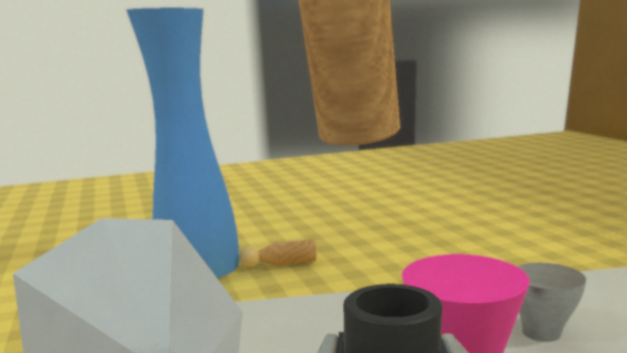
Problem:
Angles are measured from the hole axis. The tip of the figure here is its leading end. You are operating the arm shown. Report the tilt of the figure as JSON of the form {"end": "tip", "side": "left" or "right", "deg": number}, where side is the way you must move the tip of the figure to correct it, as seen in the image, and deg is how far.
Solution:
{"end": "tip", "side": "left", "deg": 6}
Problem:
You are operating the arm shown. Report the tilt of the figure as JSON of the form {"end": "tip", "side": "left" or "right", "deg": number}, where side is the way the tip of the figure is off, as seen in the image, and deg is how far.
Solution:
{"end": "tip", "side": "right", "deg": 6}
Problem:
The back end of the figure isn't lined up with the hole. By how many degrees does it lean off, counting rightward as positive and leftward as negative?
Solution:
-6°
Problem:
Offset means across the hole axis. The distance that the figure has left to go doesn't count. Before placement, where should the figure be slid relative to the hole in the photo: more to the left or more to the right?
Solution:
It should be slid more to the right.
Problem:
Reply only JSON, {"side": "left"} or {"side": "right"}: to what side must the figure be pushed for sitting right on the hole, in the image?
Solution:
{"side": "right"}
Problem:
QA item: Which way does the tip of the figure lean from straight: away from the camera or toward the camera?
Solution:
The tip leans 8° away from the camera.
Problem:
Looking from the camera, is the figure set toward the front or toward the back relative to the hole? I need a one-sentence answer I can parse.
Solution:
It is set toward the front.
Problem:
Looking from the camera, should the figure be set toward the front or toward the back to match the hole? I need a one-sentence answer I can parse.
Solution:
It should be set toward the back.
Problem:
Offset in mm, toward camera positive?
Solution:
4 mm
